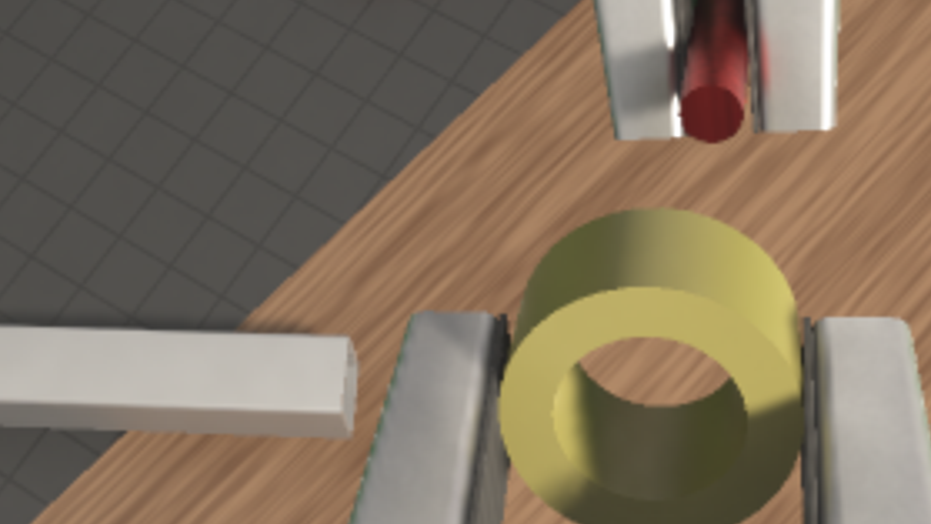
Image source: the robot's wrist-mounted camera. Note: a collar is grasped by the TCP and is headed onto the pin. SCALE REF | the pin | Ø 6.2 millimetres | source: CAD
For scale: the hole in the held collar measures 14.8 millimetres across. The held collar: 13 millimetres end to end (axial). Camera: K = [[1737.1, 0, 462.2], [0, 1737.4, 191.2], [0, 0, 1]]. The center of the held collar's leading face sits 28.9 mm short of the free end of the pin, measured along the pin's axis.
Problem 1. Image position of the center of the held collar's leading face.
(657, 330)

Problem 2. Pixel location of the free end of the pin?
(710, 114)

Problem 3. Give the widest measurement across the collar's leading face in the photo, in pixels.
280 px

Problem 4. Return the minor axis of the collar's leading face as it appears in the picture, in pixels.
239 px

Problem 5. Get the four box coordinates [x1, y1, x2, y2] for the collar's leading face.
[519, 206, 799, 447]

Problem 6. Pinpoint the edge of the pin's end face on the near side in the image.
(714, 85)

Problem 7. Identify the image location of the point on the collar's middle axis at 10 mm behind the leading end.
(651, 396)

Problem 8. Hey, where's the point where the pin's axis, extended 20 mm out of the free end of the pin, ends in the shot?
(697, 220)

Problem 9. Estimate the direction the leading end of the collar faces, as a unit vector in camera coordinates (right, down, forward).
[0.15, -0.44, 0.89]

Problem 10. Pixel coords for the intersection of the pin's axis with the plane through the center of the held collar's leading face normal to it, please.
(691, 275)

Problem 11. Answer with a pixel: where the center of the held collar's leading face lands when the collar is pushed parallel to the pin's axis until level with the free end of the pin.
(682, 164)

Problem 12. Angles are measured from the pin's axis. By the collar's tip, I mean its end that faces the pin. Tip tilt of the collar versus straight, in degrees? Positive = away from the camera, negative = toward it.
+4°

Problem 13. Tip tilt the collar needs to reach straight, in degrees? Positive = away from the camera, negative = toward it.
-4°

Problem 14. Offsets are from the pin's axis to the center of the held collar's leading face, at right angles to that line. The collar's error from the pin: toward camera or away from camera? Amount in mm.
Away from camera, 6 mm.

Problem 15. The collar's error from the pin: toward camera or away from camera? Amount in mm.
Away from camera, 6 mm.
